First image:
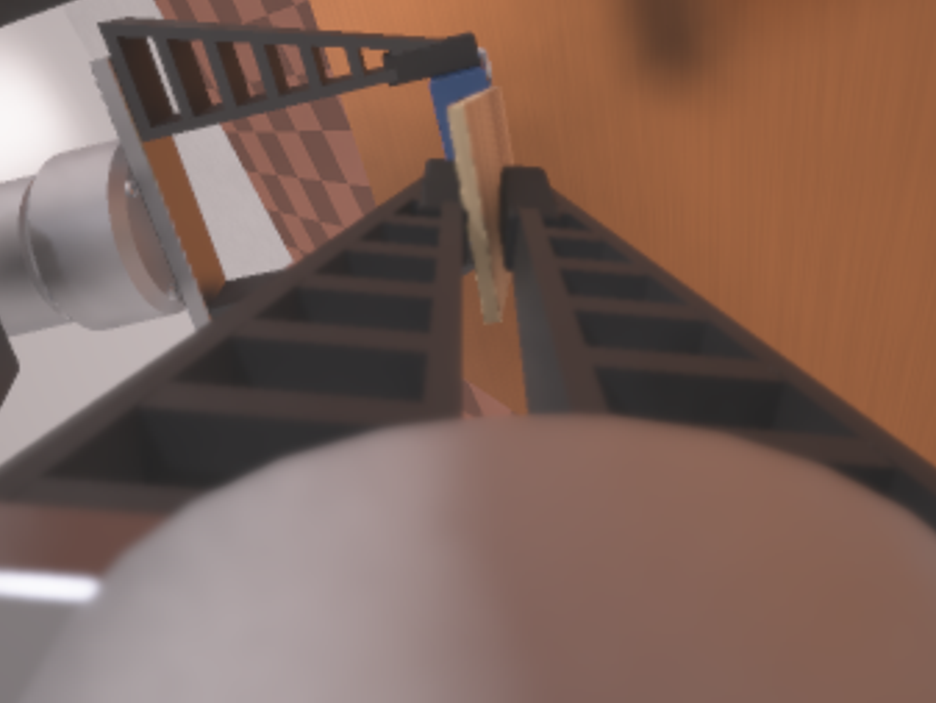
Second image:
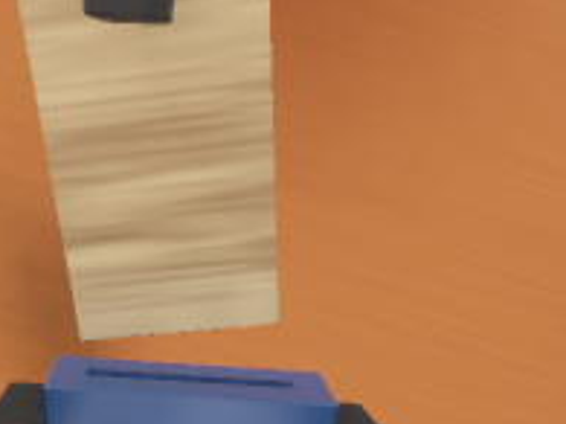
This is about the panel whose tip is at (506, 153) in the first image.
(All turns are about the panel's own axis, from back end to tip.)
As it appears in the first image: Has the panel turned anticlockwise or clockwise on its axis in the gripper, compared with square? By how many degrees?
15° anticlockwise

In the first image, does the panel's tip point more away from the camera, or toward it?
away

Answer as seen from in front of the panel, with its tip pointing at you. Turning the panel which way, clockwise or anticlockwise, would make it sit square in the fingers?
anticlockwise

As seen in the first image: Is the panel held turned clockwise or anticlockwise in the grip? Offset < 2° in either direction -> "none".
anticlockwise

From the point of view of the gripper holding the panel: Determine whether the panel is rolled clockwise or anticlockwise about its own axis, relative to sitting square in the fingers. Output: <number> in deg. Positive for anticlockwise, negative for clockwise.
+15
